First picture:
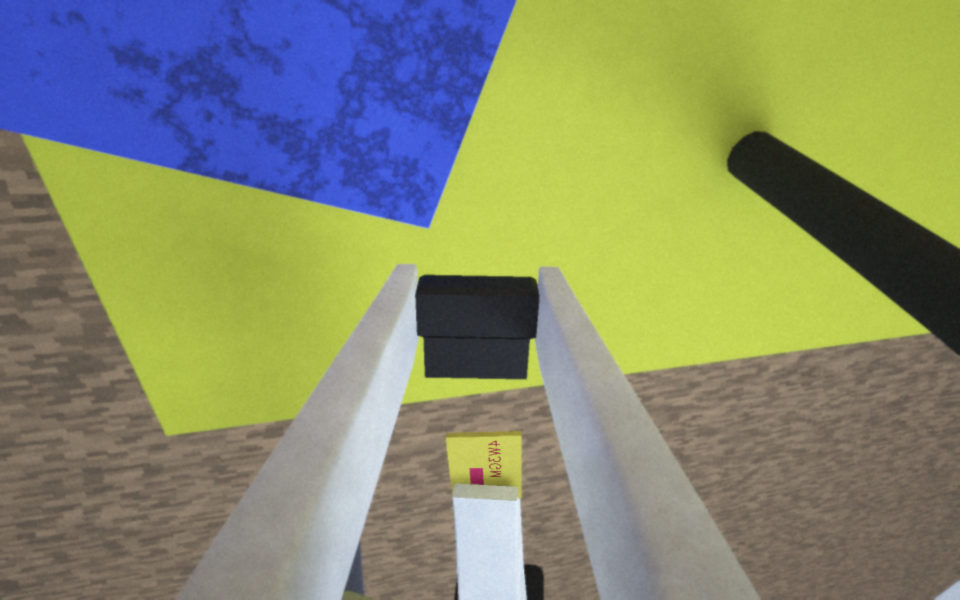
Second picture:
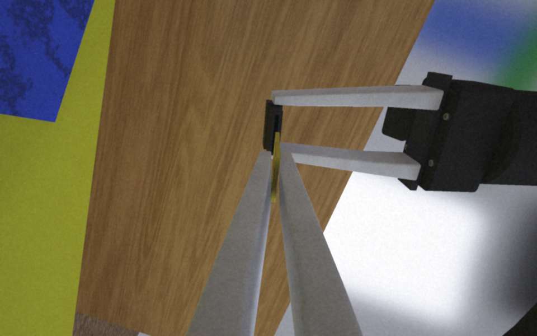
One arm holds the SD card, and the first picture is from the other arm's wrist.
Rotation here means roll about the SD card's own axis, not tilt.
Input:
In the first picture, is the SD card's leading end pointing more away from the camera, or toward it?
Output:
Toward

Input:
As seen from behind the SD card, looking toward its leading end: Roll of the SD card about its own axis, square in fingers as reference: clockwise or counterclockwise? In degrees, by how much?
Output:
Clockwise, 5 deg
